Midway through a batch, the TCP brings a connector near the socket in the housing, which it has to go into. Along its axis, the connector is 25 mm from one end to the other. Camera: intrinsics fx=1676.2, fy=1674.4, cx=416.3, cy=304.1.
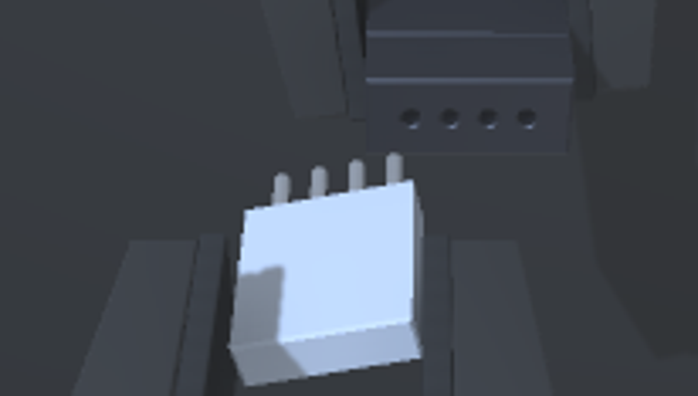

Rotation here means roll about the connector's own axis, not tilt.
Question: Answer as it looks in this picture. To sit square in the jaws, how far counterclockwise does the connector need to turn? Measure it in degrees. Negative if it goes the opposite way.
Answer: -13

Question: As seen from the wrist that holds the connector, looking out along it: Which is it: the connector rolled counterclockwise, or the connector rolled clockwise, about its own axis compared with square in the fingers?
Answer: counterclockwise
